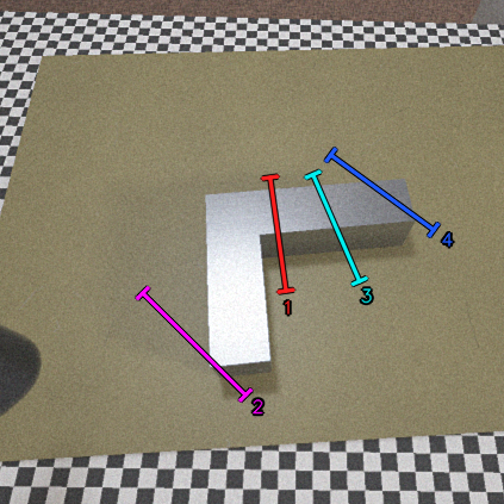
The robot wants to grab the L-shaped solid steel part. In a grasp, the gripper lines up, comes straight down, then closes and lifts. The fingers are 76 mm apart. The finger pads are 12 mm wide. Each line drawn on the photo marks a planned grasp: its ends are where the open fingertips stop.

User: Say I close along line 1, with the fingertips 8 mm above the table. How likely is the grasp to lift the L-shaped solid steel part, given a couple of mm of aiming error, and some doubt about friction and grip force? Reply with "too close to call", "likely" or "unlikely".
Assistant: likely
